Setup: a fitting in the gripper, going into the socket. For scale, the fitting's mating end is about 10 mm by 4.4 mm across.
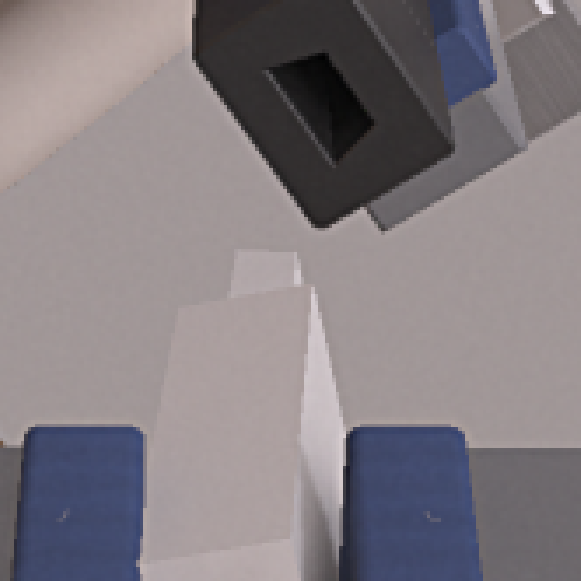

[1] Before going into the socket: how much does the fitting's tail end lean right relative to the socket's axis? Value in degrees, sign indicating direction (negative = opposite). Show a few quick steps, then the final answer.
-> Tip at (278,302)
30 mm back along its center line: (261,456)
If it were straight, that would be at (288,511)
The difference has a component of 23.0 px left
At about 14.92 px/mm, that's 23.0 / 14.92 = 1.5 mm
Its tail end leans asin(1.5 / 30) = 3° that way, so its tip points right
Answer: -3
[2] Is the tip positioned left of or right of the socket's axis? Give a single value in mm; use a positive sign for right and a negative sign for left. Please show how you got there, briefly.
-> Tip at (278,302), socket at (325,103)
Gap along the axis ≈ 29.8 mm
Pushed straight in, it lands at (271,141)
Its miss has a component of 57.0 px left
Scale that way ≈ 11.55 px/mm
Offset = 57.0 / 11.55 = 4.9 mm
Answer: -4.9
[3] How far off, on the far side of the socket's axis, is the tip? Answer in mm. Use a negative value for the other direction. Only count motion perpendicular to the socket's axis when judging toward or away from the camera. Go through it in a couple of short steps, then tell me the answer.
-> Tip at (278,302), socket at (325,103)
Gap along the axis ≈ 29.8 mm
Pushed straight in, it lands at (271,141)
Its miss has a component of 33.8 px away from the camera
Scale that way ≈ 10.57 px/mm
Offset = 33.8 / 10.57 = 3.2 mm
Answer: +3.2
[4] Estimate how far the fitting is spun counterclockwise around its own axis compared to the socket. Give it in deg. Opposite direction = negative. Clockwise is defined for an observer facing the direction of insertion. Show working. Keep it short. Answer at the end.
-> Across its tip, its midline runs from (252,307) to (305,297)
Matched to the socket, that would run from (256,316) to (301,288)
So it's rolled about 21° clockwise
Answer: -21
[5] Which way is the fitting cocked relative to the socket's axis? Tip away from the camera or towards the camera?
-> away
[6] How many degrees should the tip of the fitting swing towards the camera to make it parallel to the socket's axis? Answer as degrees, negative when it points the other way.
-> +8
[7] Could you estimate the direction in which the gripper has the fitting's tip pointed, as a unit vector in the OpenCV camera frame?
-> [0.05, -0.36, 0.93]
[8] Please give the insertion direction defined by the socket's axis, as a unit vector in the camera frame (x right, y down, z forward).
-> [-0.01, -0.49, 0.87]
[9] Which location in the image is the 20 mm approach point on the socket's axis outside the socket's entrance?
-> (335,205)
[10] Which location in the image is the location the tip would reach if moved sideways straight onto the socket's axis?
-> (340,261)
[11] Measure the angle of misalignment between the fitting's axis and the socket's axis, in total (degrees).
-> 9
